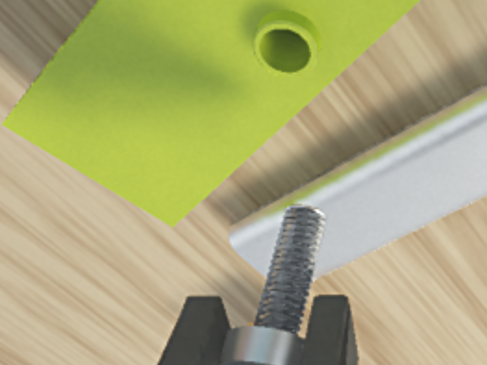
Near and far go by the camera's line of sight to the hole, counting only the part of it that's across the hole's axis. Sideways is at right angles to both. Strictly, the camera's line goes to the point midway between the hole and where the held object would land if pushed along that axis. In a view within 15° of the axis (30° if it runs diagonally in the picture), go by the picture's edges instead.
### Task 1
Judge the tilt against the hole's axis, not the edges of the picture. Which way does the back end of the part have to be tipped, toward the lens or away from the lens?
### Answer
Toward the lens

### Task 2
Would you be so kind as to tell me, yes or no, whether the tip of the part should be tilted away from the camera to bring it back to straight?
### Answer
Yes

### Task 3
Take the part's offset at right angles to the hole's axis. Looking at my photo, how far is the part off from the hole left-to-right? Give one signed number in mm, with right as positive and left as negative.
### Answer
+11.4 mm

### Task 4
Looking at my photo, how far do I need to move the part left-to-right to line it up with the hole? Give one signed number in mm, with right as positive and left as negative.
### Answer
-11.4 mm

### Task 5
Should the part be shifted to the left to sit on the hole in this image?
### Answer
Yes

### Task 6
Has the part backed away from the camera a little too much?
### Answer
Yes

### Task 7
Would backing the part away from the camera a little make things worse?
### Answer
Yes
